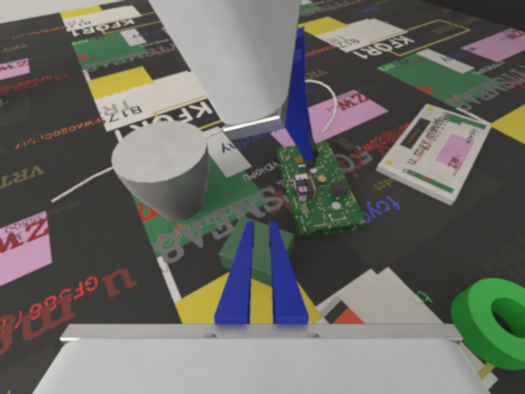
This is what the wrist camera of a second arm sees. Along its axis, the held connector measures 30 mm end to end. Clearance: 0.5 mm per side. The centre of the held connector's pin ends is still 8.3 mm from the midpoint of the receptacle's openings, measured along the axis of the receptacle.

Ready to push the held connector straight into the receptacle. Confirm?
Yes. It's lined up and straight, so push it straight in.
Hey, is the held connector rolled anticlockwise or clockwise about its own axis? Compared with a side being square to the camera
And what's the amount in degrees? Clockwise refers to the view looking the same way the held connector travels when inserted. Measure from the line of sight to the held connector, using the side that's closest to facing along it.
Can't tell exactly from this view: probably between 5.0 deg clockwise and 35.0 deg anticlockwise. A closer look or another angle would help.
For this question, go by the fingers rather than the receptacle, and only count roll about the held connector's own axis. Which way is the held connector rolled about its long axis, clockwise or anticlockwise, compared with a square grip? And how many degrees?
Hard to tell from this view: probably between 2.0 deg anticlockwise and 41.0 deg anticlockwise. I'd look again from closer, or from another side.
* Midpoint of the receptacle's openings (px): [306, 181]
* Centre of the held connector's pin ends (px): [307, 174]
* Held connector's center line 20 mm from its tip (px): [310, 155]
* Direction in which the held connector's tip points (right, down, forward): [0.03, 0.64, 0.76]
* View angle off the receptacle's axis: 43.0 deg
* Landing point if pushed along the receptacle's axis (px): [306, 181]
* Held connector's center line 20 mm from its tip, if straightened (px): [310, 155]
